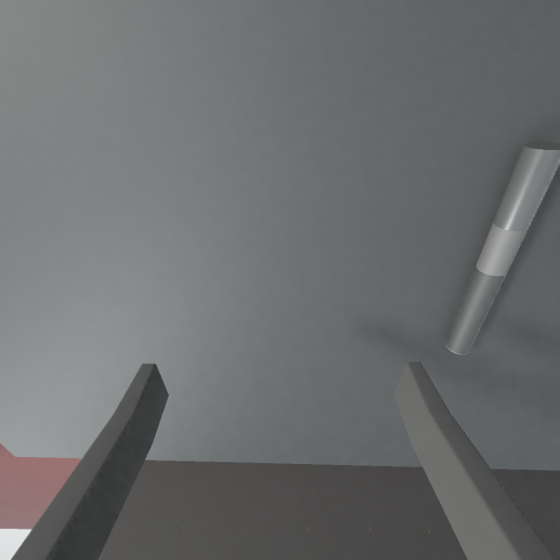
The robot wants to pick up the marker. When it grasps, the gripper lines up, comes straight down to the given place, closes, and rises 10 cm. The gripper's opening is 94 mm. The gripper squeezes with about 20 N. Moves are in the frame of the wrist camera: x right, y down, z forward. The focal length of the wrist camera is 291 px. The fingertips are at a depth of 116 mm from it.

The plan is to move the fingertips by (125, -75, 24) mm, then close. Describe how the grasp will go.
The fingers miss it, and close on air.

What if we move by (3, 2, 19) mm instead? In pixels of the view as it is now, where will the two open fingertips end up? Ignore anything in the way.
(187, 369) and (390, 368)
